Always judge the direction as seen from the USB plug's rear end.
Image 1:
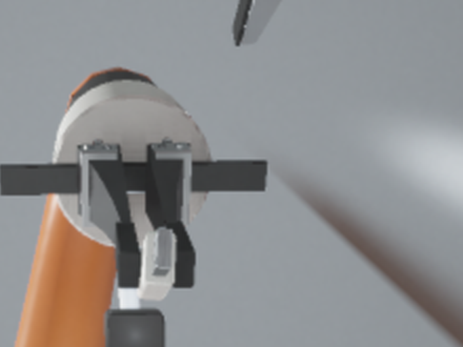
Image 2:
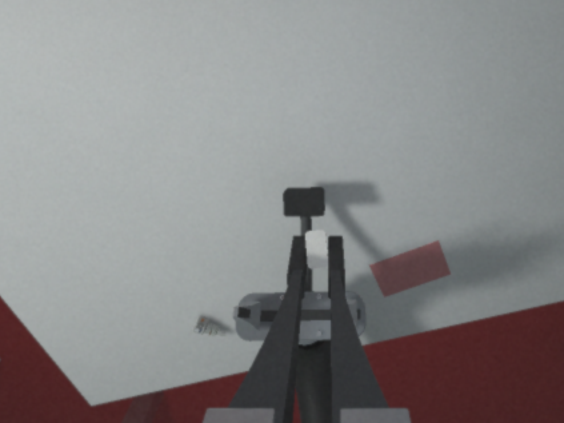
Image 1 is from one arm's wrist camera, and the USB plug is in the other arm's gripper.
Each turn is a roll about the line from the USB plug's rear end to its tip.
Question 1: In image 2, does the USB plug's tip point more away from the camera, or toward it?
Away
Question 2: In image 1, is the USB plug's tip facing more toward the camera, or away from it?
Toward
